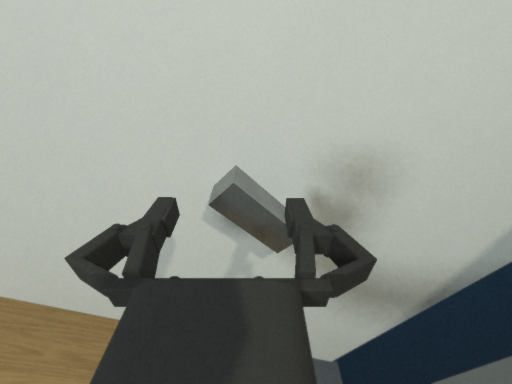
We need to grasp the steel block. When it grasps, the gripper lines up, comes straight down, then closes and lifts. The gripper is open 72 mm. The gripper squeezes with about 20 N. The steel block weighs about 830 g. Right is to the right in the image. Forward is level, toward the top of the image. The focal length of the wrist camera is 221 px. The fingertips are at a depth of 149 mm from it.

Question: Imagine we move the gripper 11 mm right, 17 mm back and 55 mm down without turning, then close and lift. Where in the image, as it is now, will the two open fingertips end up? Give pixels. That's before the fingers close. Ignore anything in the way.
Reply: (211, 183) and (289, 184)

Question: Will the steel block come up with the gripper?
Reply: No.
